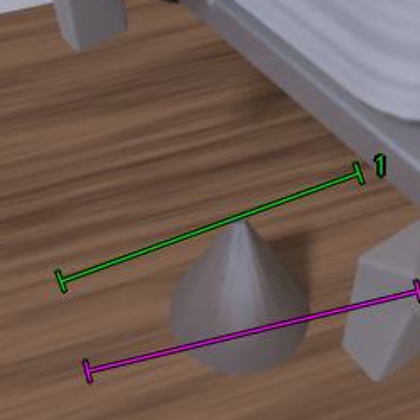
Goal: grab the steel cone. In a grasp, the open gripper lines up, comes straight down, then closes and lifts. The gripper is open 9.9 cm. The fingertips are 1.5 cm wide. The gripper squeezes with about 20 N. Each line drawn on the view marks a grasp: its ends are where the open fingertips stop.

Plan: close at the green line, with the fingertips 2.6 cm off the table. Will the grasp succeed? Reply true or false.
false
